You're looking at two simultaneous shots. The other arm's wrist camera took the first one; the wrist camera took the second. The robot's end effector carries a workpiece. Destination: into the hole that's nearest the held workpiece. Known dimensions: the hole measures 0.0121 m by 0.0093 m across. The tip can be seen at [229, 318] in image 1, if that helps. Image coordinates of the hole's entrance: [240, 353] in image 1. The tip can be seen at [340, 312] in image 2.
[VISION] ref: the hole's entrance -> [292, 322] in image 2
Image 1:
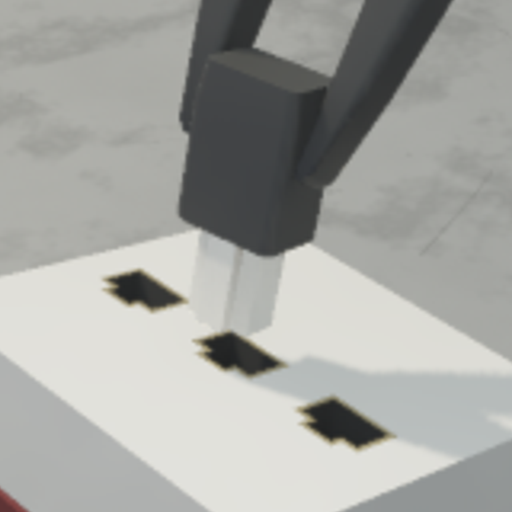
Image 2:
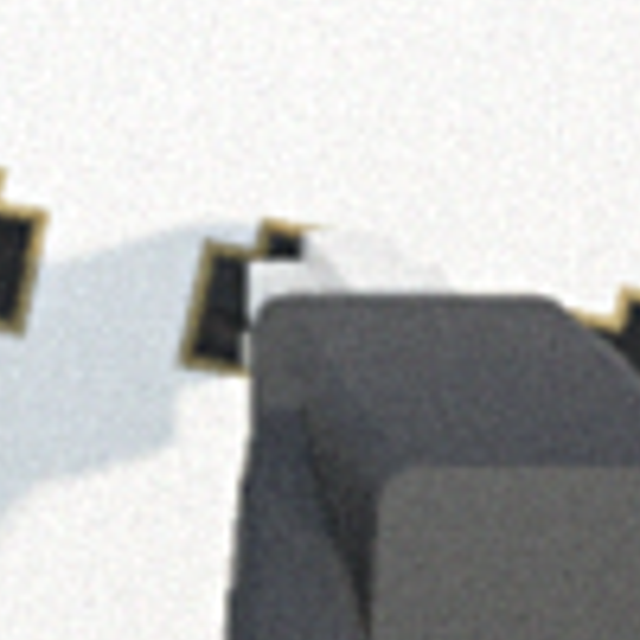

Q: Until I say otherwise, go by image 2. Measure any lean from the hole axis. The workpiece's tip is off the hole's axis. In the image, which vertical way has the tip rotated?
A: Up
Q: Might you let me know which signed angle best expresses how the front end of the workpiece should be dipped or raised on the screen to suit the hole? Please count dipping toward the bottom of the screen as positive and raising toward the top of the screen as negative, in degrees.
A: +3°
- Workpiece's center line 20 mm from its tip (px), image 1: [250, 199]
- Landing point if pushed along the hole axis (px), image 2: [315, 284]
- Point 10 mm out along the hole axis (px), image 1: [249, 297]
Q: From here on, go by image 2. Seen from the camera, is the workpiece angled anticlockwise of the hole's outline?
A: Yes
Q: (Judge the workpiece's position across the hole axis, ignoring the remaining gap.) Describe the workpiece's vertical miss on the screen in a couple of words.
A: Too far up
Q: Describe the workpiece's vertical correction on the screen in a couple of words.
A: Move it down
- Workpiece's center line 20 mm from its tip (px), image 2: [430, 431]
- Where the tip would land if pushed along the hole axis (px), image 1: [223, 354]
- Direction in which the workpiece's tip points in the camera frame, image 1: [-0.18, 0.85, 0.49]
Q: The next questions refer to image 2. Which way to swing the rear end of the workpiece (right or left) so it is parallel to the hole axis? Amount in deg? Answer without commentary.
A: 0 degrees
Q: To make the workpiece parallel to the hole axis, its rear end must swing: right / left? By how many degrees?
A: 0 degrees
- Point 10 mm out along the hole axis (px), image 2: [330, 369]
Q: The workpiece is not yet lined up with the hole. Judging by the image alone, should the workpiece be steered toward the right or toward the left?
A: Toward the left
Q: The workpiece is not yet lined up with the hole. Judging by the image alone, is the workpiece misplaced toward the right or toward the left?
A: Toward the right
